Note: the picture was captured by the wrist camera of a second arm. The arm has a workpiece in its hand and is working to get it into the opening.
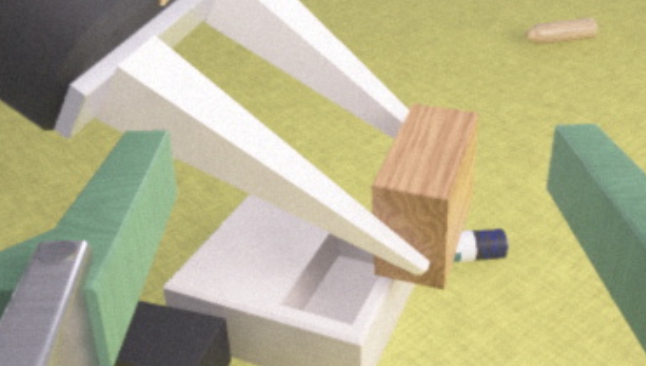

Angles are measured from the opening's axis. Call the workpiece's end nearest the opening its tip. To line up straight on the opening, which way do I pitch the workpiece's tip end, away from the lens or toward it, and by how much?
Toward the lens, 6°
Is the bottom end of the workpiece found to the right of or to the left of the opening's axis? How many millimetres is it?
right, 33 mm
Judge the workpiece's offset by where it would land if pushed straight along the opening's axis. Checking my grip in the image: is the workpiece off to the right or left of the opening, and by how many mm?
Right, 33 mm
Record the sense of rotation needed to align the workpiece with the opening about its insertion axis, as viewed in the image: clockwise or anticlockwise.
clockwise
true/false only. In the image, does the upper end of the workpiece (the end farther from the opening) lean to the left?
true
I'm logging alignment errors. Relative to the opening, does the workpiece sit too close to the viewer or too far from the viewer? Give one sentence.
It sits too far from the viewer.
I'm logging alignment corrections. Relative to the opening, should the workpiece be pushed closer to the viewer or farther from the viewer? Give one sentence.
It should be pushed closer to the viewer.
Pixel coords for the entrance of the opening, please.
(344, 267)
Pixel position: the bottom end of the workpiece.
(426, 235)
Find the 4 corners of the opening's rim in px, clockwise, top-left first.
(337, 220), (401, 235), (352, 325), (279, 304)
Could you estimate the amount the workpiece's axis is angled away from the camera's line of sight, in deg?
47 deg
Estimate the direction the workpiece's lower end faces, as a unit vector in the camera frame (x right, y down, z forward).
[0.04, 0.81, 0.59]
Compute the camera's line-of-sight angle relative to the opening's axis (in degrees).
50 deg
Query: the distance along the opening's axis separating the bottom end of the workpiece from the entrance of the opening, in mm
10 mm
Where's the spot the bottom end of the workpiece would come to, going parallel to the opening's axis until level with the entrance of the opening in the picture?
(425, 253)
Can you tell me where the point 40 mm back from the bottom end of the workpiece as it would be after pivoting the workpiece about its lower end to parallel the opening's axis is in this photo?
(431, 150)
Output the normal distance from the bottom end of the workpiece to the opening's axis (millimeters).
34 mm
